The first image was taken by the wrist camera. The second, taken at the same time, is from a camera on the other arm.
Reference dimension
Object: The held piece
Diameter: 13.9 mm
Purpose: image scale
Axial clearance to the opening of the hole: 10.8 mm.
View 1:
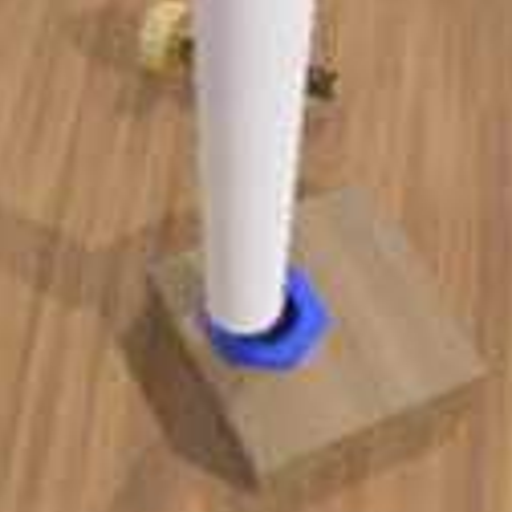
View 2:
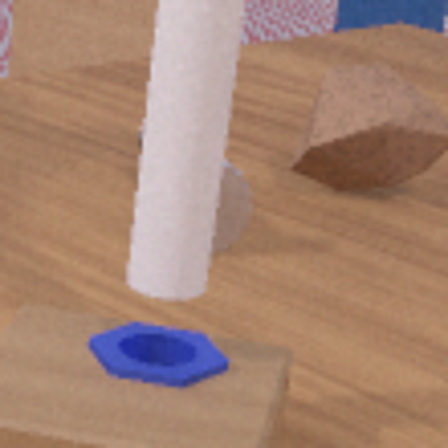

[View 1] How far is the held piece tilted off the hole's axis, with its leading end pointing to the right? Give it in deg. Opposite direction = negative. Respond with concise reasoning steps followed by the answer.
Leading end at [244, 301]
50 mm back along its center line: [248, 143]
If it were straight, that would be at [236, 150]
The difference has a component of 11.4 px to the right
At about 7.12 px/mm, that's 11.4 / 7.12 = 1.6 mm
Its rear end leans asin(1.6 / 50) = 2° that way, so its leading end points to the left
So: -2
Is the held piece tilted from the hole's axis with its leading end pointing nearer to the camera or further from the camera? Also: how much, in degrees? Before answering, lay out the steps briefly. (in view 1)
If it were straight, the held piece would be seen about 27° from end-on
It's seen about 28° from end-on
Its rear end leans 28 - 27 = 1° further from the camera, so its leading end points nearer to the camera
So: 1° nearer
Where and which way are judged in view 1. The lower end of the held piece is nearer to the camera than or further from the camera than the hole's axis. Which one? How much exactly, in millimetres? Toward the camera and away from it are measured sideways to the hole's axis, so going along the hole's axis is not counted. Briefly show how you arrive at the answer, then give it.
View 1: leading end at [244, 301], hole at [264, 313]
View 2: leading end at [166, 283], hole at [158, 349]
Let g be the gap along the axis, d the offset away from view 1's camera, and s the offset to the right in view 1
s ≈ -3.9 mm
In view 1 it looks 2.4 mm out along the axis: 0.44 g + 0.9 d + 0.02 s = 2.4
In view 2 it looks 11.7 mm out along the axis: 0.92 g - 0.21 d - 0.32 s = 11.7
Solving: g = 10.8 mm, d = -2.5 mm
So: 2.5 mm nearer
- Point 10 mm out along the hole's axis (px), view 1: [264, 291]
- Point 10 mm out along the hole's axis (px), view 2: [164, 296]
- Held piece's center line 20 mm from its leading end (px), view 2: [180, 175]
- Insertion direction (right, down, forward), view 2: [-0.08, 0.90, 0.43]
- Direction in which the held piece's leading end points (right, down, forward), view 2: [-0.07, 0.88, 0.47]
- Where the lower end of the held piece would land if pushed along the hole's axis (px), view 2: [159, 339]
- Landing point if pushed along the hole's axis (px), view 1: [245, 325]
